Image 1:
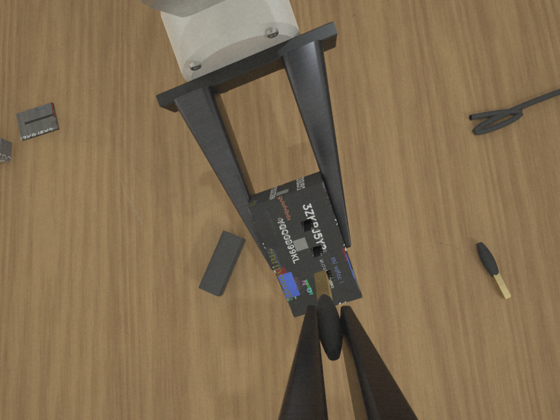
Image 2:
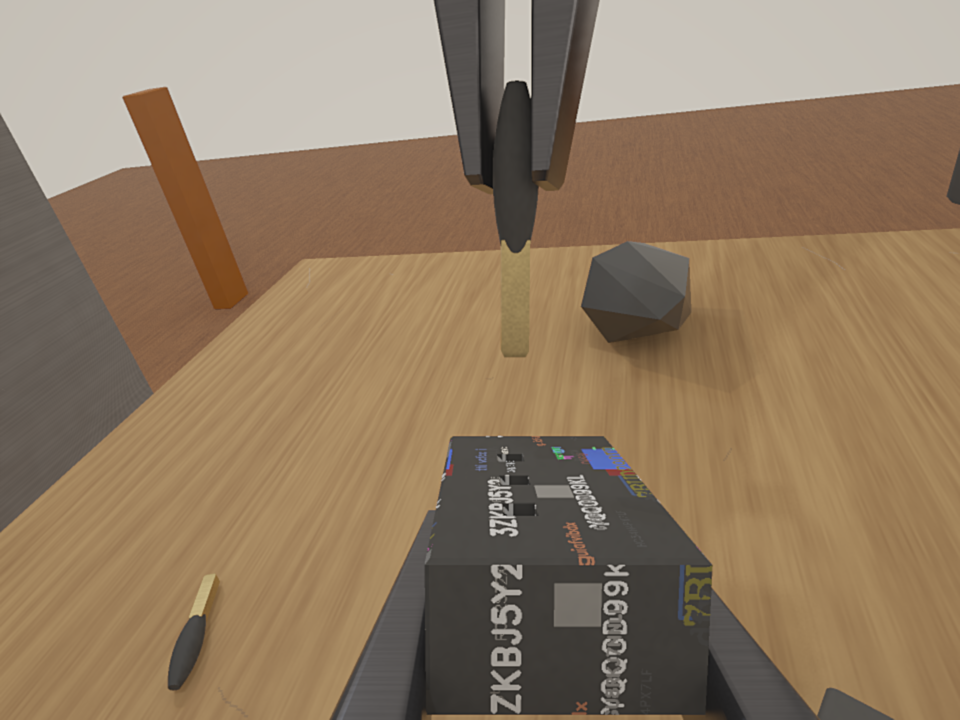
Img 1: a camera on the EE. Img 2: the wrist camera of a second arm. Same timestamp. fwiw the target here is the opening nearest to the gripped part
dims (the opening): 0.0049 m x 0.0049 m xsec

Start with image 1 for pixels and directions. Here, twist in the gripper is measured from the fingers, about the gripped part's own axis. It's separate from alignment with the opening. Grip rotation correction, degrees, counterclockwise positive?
-20°
